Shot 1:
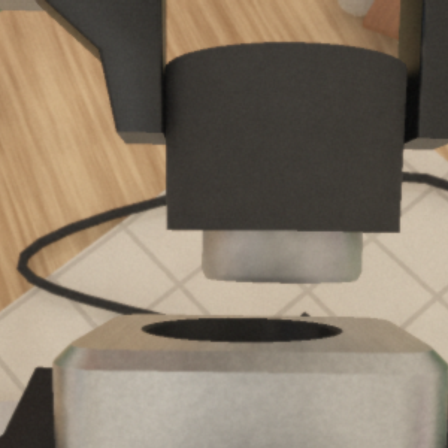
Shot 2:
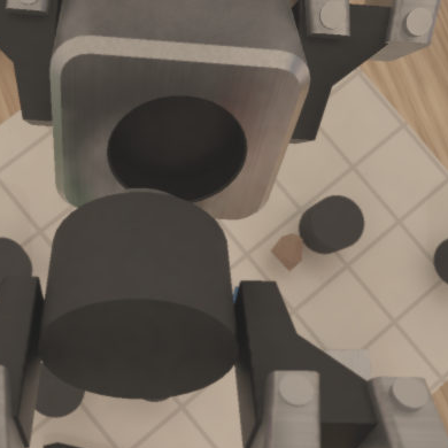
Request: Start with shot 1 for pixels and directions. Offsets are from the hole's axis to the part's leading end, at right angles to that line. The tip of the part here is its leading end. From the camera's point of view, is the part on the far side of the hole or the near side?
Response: The far side

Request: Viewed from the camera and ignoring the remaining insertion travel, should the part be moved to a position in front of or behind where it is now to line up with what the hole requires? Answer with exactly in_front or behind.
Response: in_front

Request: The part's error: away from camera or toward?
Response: Away from the camera.

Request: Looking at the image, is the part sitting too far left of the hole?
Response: No

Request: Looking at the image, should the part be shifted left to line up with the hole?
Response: Yes

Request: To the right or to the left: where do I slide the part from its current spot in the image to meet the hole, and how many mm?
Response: To the left, 5.0 mm
